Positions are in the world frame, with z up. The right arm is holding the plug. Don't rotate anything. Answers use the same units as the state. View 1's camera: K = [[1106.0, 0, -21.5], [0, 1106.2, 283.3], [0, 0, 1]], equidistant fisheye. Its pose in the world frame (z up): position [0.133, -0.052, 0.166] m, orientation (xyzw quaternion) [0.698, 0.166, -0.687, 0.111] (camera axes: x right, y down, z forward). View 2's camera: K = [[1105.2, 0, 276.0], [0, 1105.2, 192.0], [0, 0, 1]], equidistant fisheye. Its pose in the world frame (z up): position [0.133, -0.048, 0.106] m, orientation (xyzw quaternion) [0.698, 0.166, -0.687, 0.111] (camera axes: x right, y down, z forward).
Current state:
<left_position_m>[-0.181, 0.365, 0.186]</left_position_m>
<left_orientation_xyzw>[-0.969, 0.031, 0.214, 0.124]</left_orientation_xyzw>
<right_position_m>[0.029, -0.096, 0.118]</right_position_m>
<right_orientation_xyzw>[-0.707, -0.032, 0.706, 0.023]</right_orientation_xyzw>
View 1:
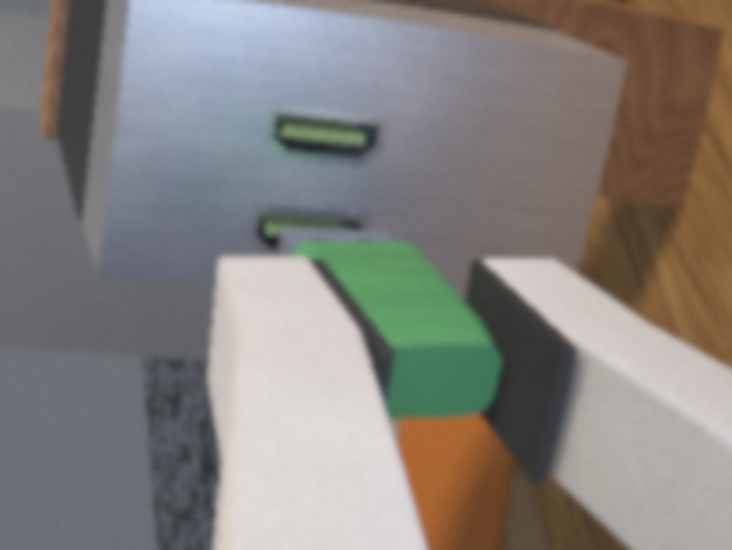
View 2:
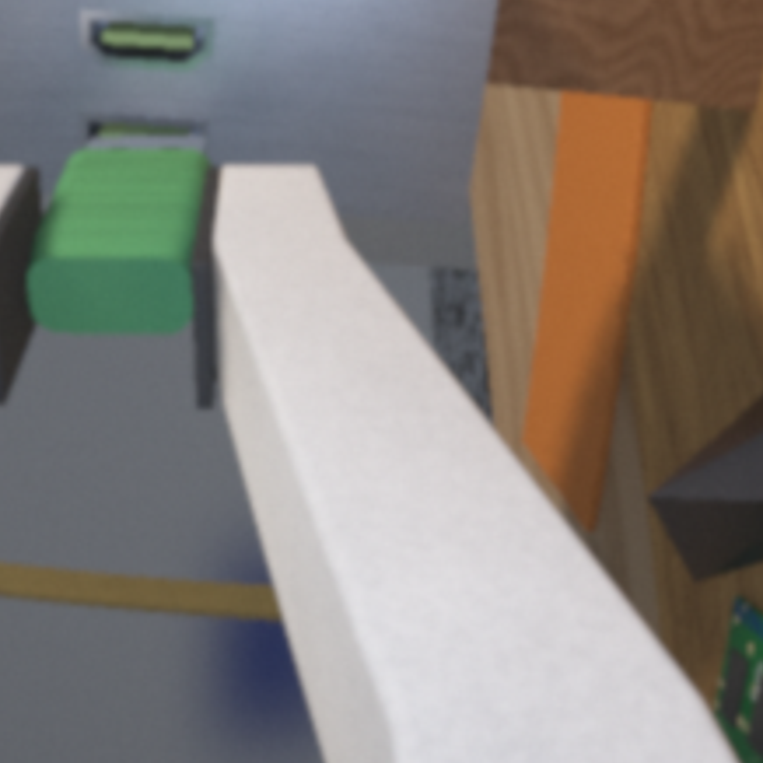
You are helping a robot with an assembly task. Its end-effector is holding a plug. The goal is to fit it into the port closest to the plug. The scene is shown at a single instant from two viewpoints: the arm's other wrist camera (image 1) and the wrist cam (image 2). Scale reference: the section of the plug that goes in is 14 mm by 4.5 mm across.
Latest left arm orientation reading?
[-0.969, 0.031, 0.214, 0.124]

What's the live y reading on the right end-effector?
-0.096
